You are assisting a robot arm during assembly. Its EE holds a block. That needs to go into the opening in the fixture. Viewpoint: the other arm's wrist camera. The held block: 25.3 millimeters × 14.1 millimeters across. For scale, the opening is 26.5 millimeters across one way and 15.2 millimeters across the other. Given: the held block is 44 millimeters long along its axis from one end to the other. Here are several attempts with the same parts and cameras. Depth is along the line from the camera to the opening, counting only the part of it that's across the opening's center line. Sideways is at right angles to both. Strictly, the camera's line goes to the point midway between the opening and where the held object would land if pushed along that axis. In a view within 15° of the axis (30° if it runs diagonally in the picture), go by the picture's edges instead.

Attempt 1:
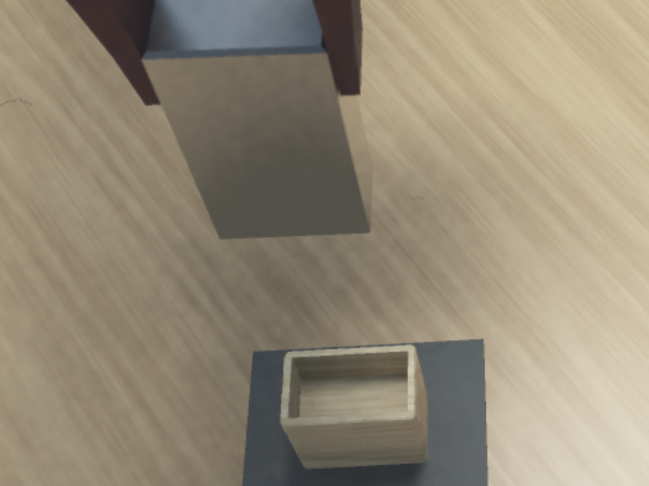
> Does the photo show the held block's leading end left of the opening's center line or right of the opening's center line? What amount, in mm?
Right, 3 mm
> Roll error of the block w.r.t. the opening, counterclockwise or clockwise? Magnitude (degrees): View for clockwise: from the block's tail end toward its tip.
0°
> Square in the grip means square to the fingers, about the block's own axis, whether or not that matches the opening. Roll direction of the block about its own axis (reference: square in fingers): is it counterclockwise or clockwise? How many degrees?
0°
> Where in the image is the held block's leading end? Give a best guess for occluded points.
[298, 205]
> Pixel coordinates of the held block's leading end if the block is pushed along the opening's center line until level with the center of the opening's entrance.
[361, 383]

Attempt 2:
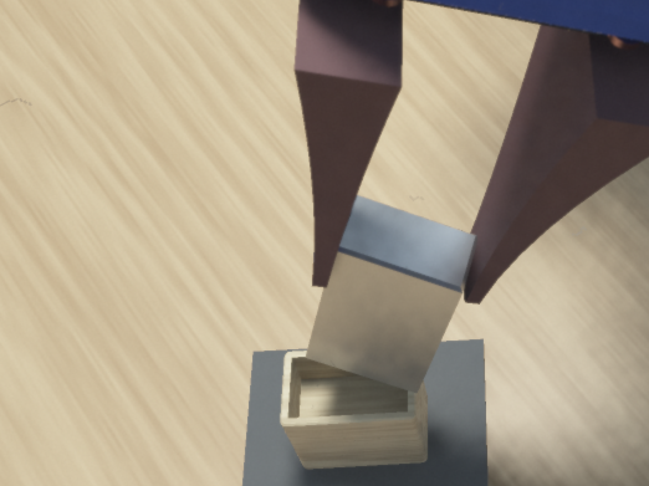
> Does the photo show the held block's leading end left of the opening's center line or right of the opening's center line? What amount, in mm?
Right, 7 mm
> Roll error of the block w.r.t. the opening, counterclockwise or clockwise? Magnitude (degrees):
Clockwise, 15°
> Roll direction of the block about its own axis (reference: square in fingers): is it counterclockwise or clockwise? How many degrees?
Clockwise, 15°
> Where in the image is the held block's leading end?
[369, 350]
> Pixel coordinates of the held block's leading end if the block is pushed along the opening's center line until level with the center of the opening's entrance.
[374, 364]
